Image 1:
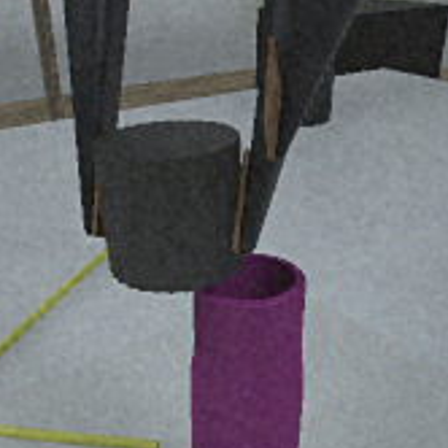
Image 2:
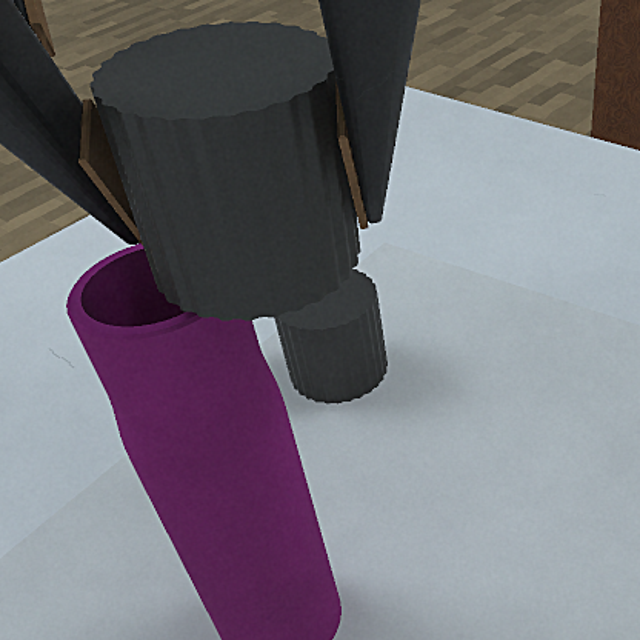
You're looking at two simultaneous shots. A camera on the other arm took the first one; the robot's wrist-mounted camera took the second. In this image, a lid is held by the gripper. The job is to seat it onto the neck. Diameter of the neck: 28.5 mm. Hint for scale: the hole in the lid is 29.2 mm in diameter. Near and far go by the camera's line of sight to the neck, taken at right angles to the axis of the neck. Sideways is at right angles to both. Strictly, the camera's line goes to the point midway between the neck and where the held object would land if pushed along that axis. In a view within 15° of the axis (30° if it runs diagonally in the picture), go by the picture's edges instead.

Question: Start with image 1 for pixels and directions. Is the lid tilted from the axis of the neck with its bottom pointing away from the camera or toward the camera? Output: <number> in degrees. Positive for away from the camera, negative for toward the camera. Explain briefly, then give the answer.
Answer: Bottom at x=176, y=261
30 mm back along its center line: x=166, y=141
If it were straight, that would be at x=171, y=141
The difference has a component of 0.4 px away from the camera
At about 1.27 px/mm, that's 0.4 / 1.27 = 0.3 mm
Its top leans asin(0.3 / 30) = 1° that way, so its bottom points toward the camera
Answer: -1

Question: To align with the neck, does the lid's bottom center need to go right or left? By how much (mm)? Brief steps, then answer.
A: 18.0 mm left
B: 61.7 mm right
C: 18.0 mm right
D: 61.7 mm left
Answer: Bottom at x=176, y=261, neck at x=248, y=276
Gap along the axis ≈ 2.4 mm
Pushed straight on, it lands at x=177, y=270
Its miss has a component of 71.7 px left
Scale that way ≈ 3.98 px/mm
Offset = 71.7 / 3.98 = 18.0 mm
Answer: C

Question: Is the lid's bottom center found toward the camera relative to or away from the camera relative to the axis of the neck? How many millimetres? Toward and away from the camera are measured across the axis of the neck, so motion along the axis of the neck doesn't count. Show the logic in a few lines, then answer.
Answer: Image 1: bottom at x=176, y=261, neck at x=248, y=276
Image 2: bottom at x=258, y=258, neck at x=151, y=283
Let g be the gap along the axis, d the offset away from image 1's camera, and s the offset to the right in image 1
s ≈ -18.0 mm
In image 1 it looks 3.5 mm out along the axis: 0.89 g + 0.46 d + 0.03 s = 3.5
In image 2 it looks -1.2 mm out along the axis: 0.86 g - 0.51 d + 0.06 s = -1.2
Solving: g = 2.4 mm, d = 4.2 mm
Answer: Away, 4.2 mm
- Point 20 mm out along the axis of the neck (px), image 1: x=250, y=199
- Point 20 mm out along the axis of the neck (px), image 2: x=108, y=171
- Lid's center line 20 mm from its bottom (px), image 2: x=232, y=141
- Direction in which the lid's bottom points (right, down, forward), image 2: [0.04, 0.69, 0.72]
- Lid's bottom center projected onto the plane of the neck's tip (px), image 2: x=261, y=270
